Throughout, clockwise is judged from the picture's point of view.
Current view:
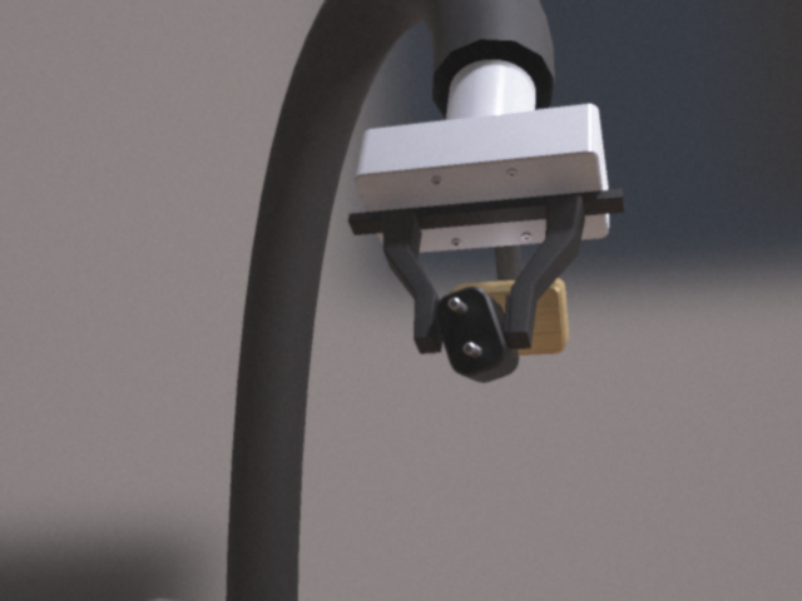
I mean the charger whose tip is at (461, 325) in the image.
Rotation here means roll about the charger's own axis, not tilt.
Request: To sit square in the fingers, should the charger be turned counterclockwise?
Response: no
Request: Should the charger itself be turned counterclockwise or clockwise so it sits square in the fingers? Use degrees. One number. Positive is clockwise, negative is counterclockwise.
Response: 16.9
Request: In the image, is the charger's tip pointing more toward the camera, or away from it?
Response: toward
